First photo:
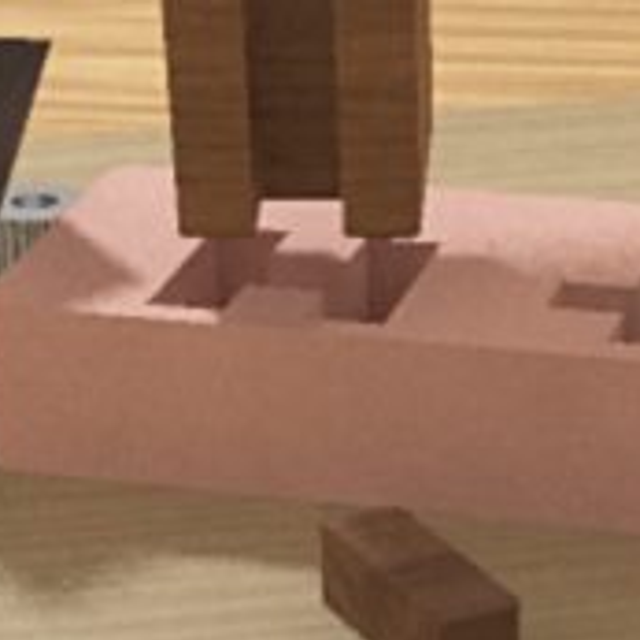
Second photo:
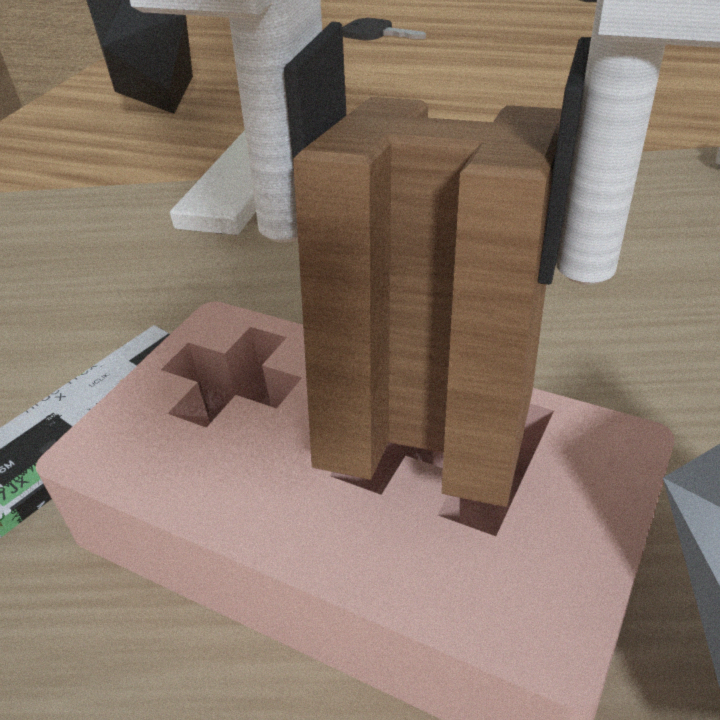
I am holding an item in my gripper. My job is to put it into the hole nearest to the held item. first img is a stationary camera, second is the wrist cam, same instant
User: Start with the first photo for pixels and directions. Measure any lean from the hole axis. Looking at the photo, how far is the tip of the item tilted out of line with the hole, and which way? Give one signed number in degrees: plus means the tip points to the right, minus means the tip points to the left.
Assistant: 2.0°
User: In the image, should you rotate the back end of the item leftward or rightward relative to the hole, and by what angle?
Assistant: Rightward, 2.0°
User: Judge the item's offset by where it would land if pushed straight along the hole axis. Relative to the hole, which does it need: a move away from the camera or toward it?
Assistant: toward
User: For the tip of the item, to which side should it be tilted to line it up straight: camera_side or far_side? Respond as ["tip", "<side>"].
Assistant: ["tip", "camera_side"]
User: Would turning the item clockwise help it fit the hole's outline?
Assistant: Yes.
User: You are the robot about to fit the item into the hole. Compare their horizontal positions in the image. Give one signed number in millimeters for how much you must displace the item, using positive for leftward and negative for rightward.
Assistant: +2.2 mm
